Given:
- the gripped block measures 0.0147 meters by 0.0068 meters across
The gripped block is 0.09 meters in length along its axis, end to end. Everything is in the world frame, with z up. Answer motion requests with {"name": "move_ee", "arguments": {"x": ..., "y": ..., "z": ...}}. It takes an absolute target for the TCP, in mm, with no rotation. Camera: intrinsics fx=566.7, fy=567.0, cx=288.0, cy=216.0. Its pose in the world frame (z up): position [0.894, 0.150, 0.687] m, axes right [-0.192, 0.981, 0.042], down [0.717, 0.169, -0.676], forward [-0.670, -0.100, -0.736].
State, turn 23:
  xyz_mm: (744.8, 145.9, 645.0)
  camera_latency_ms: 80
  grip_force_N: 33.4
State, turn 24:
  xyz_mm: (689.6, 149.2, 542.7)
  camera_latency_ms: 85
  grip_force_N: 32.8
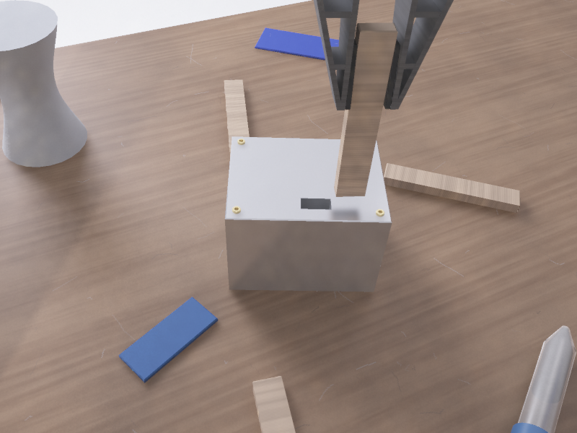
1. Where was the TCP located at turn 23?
(744.8, 145.9, 645.0)
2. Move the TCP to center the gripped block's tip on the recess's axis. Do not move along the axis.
{"name": "move_ee", "arguments": {"x": 693.9, "y": 133.6, "z": 542.7}}
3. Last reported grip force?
32.8 N
